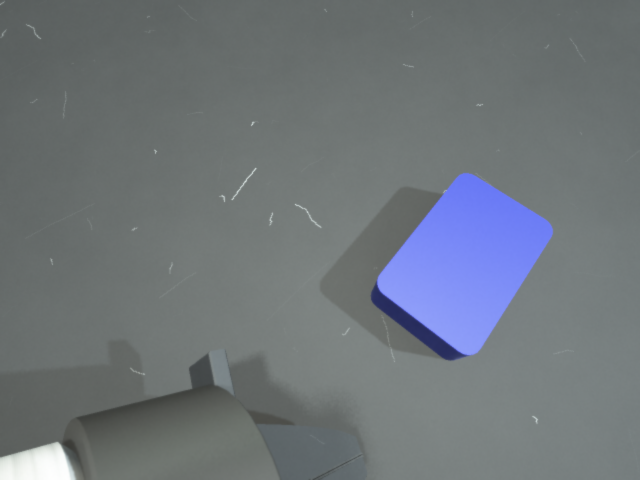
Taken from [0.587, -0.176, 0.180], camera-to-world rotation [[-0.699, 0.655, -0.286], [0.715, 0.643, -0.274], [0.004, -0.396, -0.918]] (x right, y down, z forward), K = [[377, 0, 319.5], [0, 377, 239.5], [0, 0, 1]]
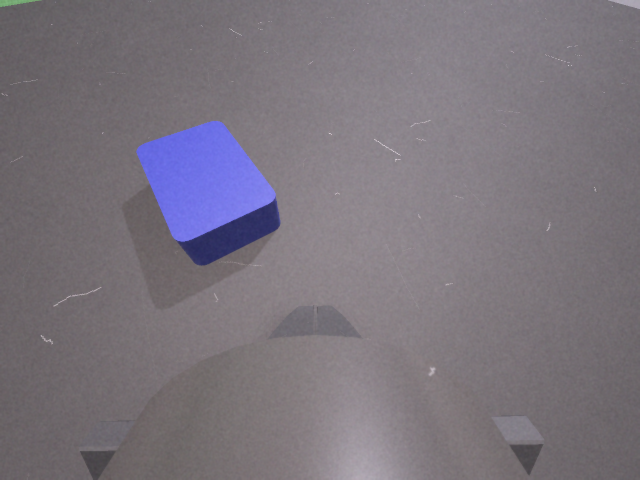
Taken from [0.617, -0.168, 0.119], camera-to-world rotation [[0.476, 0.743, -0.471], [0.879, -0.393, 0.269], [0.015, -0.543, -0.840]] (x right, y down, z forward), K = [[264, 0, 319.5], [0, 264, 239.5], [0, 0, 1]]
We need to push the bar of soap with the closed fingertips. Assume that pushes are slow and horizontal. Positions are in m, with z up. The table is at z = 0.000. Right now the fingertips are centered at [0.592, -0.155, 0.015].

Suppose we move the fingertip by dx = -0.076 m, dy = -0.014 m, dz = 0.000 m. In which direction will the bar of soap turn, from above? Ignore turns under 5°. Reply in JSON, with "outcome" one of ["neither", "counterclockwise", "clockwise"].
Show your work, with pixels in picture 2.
The push goes from [315, 324] to [222, 204].
In picture 2, it goes mostly up.
The center of mass is at [209, 186]. Projected to the push's height, it's at [207, 181].
The push's line passes through the center of mass.
Pushing up, through the center of mass, slides it with almost no turn.
Answer: {"outcome": "neither"}
